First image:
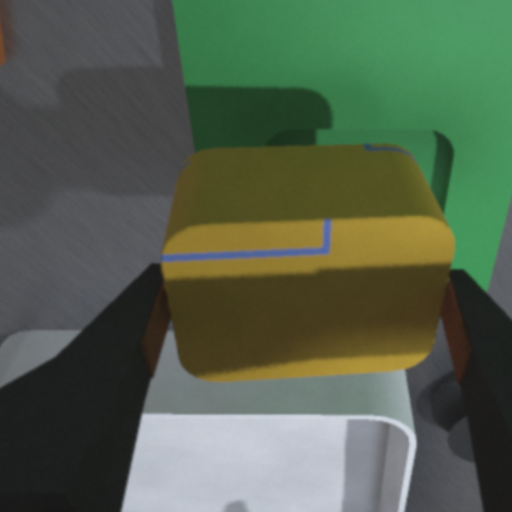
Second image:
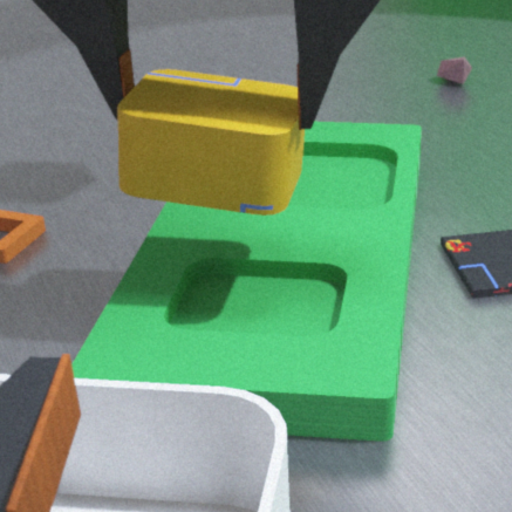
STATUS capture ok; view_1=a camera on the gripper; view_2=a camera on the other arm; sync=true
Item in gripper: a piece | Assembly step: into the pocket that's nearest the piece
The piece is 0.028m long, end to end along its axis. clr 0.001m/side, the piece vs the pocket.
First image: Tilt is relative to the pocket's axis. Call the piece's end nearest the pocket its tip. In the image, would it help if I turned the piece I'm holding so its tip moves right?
Yes
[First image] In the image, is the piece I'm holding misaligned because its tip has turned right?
No
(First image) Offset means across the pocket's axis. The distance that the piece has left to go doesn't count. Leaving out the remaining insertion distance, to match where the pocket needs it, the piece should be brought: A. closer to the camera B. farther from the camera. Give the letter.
B
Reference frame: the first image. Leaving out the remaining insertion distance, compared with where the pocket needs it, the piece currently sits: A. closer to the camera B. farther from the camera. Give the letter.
A
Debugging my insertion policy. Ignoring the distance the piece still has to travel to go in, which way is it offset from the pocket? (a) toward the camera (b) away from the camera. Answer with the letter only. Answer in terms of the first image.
a
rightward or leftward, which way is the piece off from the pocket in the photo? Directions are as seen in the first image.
leftward
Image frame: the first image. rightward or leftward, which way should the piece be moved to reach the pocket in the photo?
rightward
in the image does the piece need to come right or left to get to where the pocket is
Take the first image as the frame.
right
